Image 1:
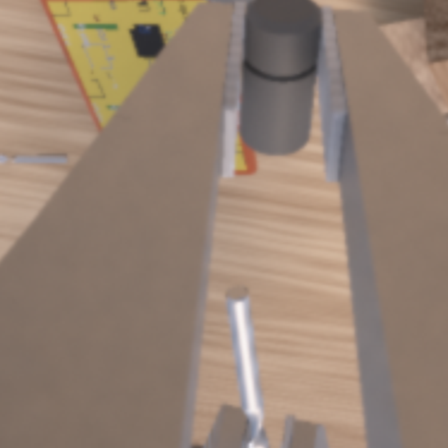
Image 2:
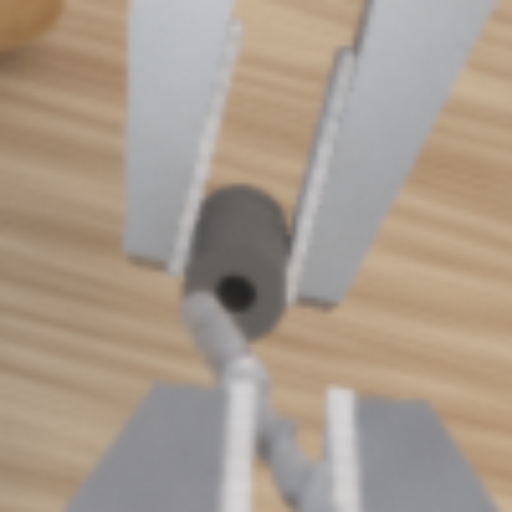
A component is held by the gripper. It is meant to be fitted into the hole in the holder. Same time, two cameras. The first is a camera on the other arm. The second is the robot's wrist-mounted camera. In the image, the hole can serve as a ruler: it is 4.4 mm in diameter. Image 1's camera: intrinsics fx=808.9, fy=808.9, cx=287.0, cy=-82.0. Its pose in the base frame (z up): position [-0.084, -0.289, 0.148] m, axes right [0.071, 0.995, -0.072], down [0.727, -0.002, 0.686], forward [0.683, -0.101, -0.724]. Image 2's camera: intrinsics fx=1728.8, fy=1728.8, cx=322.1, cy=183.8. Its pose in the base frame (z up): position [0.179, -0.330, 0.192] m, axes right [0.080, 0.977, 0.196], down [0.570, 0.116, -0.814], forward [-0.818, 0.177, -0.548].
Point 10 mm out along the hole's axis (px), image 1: (271, 176)
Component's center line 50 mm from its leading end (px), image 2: (315, 496)
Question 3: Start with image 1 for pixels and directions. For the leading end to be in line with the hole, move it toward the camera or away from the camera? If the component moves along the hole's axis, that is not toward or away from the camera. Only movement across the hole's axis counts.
Away
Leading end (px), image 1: (236, 292)
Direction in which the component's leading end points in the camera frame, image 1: [-0.09, -0.95, -0.29]
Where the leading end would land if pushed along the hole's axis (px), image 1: (244, 165)
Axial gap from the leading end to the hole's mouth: 28.3 mm
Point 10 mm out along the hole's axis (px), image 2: (231, 329)
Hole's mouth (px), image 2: (234, 295)
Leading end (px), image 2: (199, 311)
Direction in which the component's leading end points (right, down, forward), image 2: [-0.22, -0.17, 0.96]
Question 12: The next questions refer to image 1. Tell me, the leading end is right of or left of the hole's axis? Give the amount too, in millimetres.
Left, 4.4 mm
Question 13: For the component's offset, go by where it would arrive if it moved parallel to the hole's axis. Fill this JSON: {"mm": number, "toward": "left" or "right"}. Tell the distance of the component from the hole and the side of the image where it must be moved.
{"mm": 4.4, "toward": "right"}
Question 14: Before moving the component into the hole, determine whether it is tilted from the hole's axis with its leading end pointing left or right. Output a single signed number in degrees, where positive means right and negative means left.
-9
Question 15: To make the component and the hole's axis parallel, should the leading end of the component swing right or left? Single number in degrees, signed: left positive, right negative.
-9
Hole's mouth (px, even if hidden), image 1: (274, 130)
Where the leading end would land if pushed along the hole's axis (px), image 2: (211, 216)
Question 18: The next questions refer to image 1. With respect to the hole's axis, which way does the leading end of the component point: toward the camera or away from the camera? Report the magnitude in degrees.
Away, 10°
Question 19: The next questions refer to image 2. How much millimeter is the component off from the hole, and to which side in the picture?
3.4 mm to the left
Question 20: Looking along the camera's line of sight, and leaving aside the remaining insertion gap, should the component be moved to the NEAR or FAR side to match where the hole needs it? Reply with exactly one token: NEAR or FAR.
FAR
